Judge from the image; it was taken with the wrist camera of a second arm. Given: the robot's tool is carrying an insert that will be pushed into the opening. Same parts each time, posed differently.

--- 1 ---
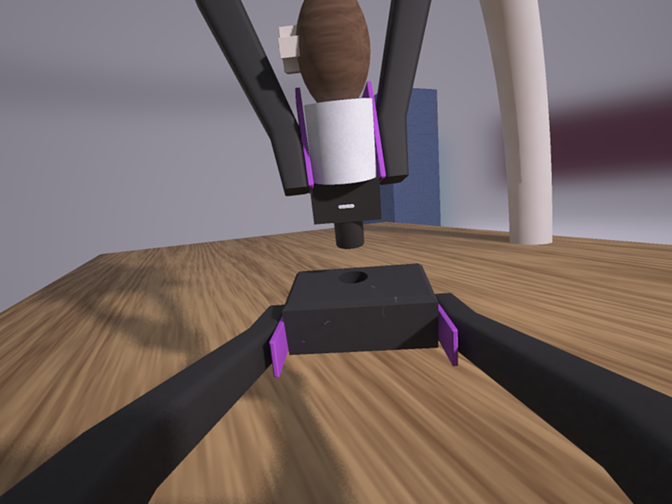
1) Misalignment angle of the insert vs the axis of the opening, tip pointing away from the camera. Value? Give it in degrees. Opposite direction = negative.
0
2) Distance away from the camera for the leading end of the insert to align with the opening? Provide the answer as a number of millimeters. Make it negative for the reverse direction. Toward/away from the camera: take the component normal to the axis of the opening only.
0.0
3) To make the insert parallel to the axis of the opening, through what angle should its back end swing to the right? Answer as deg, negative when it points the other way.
0

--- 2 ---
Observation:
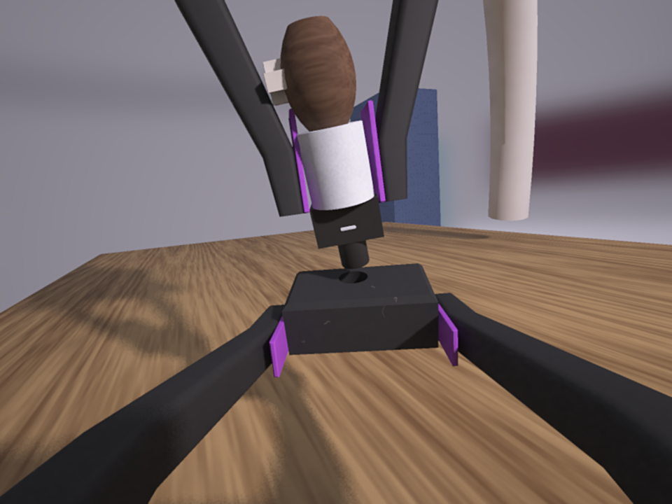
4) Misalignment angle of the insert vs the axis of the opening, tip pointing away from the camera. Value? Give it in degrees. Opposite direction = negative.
1
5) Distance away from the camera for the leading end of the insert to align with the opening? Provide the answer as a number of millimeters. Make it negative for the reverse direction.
1.0
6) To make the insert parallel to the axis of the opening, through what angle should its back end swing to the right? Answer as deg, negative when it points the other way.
6

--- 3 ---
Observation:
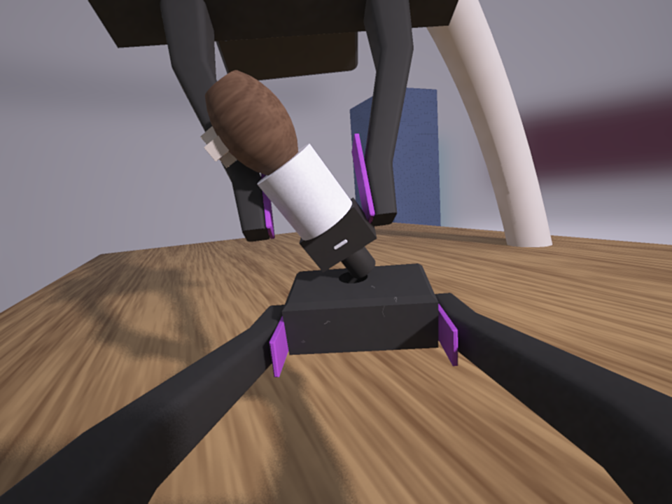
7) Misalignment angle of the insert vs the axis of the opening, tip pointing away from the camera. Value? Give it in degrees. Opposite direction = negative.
5
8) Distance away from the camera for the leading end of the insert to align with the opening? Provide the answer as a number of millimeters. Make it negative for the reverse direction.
-0.3
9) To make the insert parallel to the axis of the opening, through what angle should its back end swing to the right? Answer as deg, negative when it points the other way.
30

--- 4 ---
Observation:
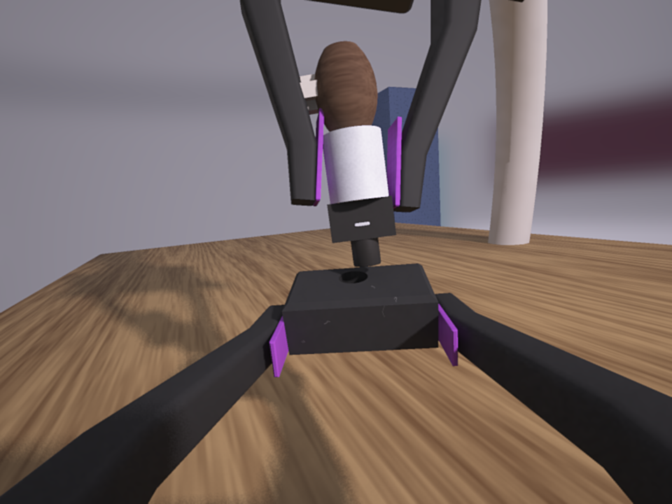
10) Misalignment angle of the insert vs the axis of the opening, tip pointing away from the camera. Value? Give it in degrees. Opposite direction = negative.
-15
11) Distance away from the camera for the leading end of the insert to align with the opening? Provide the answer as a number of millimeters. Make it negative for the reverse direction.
-1.0
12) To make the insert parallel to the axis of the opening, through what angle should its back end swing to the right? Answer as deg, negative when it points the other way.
3

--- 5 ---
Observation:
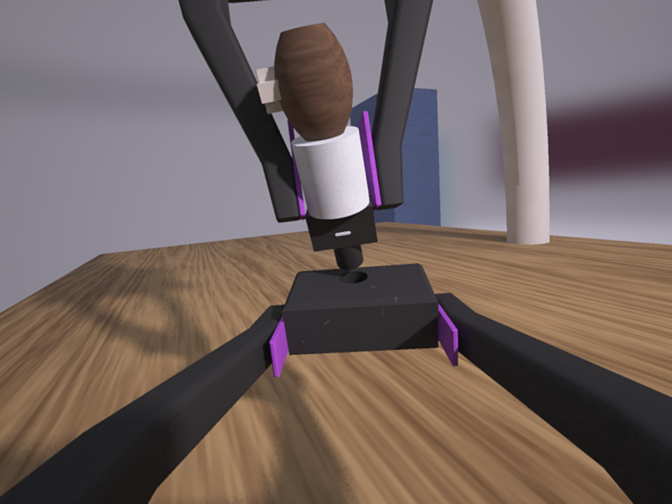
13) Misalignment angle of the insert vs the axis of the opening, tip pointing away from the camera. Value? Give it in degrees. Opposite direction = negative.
10
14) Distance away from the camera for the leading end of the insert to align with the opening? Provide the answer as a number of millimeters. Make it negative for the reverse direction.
-3.0
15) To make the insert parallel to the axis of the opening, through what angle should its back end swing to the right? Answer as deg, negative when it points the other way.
5

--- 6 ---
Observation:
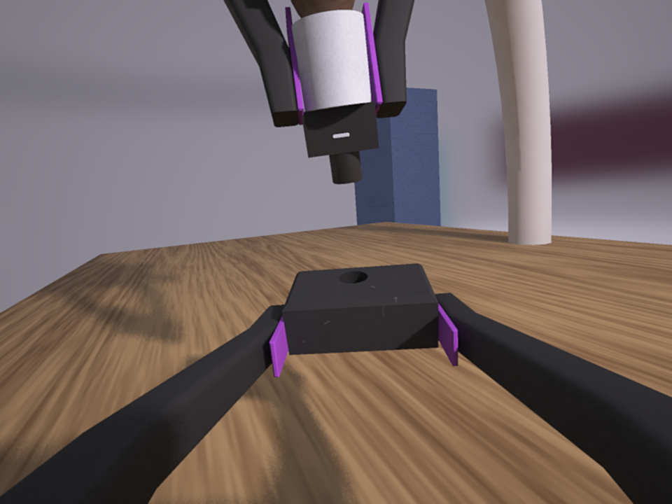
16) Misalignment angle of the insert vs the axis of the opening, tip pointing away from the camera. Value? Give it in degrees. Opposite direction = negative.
0
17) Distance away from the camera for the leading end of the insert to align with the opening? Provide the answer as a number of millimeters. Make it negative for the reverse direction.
-1.3
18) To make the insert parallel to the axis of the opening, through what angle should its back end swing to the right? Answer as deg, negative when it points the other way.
2

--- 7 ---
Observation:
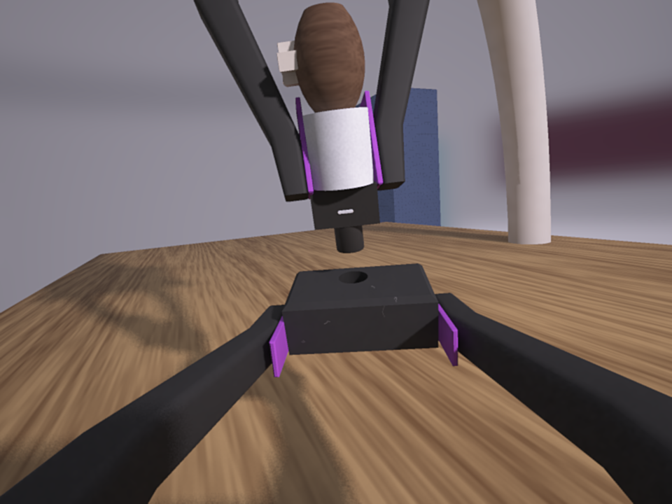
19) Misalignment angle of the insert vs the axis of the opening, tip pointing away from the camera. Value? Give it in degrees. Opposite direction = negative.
-2
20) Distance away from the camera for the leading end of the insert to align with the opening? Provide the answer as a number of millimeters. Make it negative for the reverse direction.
-2.1
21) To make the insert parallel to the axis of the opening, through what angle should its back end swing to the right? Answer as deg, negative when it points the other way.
1
